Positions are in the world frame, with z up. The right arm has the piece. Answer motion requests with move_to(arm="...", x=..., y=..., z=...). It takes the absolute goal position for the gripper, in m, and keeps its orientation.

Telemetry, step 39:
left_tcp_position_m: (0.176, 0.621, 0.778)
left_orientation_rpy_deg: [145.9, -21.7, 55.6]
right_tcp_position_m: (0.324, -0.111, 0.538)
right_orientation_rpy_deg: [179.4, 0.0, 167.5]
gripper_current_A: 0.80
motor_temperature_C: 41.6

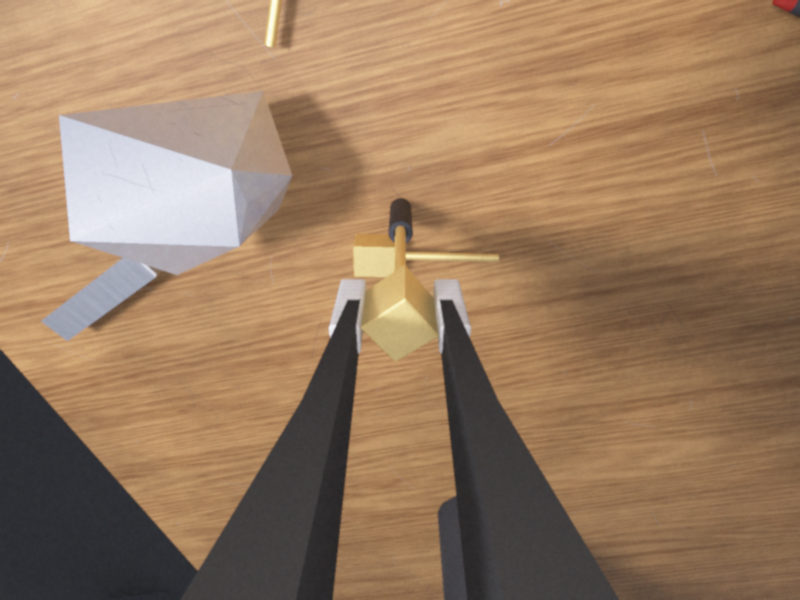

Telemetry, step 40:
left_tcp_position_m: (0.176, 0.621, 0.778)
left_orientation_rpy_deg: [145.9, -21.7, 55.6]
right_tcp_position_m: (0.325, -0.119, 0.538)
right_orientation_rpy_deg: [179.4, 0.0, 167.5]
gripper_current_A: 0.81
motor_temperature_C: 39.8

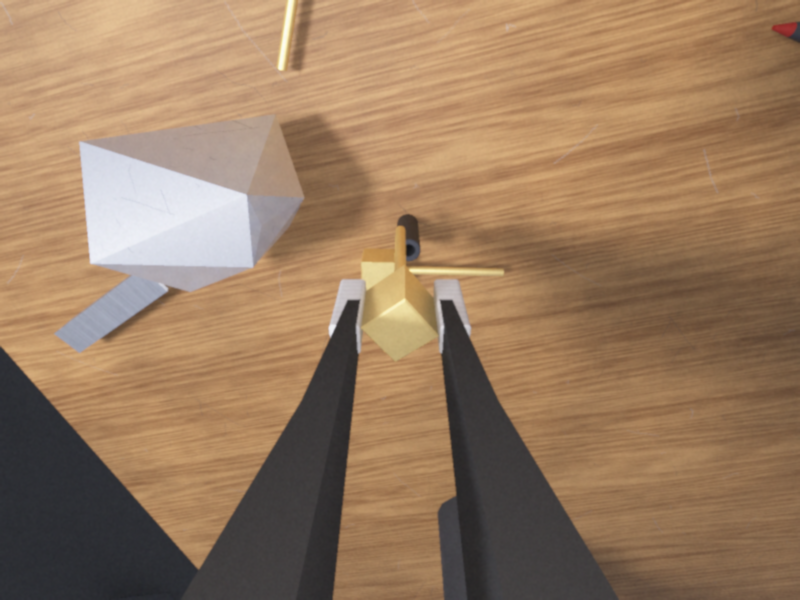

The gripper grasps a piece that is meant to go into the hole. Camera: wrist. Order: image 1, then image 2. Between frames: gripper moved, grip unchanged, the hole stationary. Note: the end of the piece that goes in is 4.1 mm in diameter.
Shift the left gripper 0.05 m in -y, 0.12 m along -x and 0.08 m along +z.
move_to(arm="left", x=0.056, y=0.571, z=0.858)
